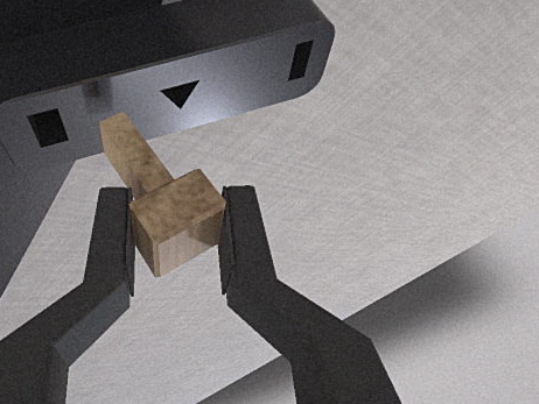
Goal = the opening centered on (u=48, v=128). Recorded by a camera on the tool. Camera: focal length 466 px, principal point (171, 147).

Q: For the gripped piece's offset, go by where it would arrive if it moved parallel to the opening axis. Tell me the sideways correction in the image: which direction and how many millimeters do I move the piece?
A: Left, 17.6 mm
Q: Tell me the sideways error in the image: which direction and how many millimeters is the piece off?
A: Right, 17.6 mm
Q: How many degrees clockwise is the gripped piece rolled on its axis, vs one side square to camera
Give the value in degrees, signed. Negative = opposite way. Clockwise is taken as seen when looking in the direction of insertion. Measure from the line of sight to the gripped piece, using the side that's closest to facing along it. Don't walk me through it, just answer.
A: 16.8
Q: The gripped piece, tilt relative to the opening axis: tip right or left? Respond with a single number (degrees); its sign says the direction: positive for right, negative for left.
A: -13.1
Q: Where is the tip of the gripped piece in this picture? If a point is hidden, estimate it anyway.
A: (113, 133)
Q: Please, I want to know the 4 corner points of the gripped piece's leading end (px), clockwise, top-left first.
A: (98, 122), (123, 111), (127, 143), (104, 153)
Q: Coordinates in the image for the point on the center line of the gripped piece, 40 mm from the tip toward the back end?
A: (188, 240)
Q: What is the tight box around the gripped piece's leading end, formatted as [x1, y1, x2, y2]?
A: [98, 111, 127, 153]
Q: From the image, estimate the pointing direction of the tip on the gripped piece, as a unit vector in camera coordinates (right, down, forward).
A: [-0.52, -0.67, 0.53]
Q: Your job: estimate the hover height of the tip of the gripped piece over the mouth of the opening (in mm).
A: 9.0 mm
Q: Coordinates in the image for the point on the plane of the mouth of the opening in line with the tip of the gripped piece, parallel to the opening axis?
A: (106, 110)
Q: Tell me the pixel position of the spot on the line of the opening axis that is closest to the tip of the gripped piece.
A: (54, 152)
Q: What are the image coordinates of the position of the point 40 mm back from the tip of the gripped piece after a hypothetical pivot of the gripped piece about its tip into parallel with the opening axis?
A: (154, 257)
